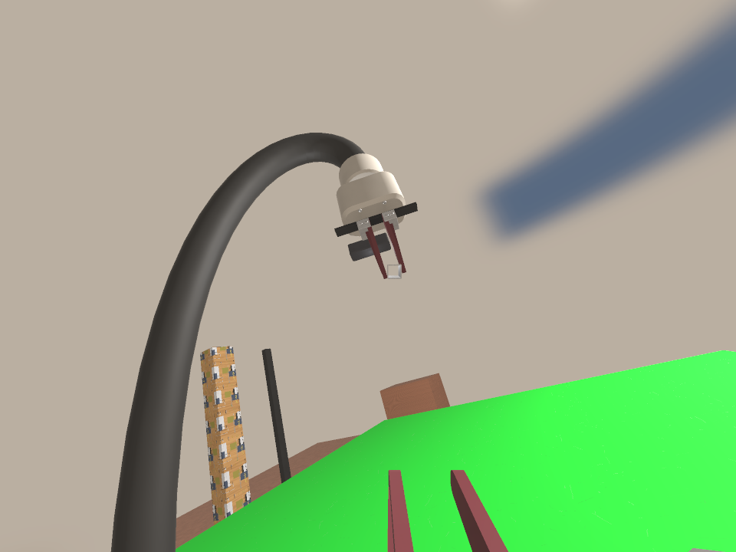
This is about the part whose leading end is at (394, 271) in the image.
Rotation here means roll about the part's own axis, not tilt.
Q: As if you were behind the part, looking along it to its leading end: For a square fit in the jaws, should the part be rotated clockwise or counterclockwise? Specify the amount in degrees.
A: 17.0 degrees clockwise

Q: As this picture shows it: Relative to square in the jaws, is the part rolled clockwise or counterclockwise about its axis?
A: Clockwise

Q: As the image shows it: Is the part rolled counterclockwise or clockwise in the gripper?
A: Clockwise

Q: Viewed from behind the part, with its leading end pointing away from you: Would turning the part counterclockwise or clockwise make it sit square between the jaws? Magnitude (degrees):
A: 17.0 degrees clockwise
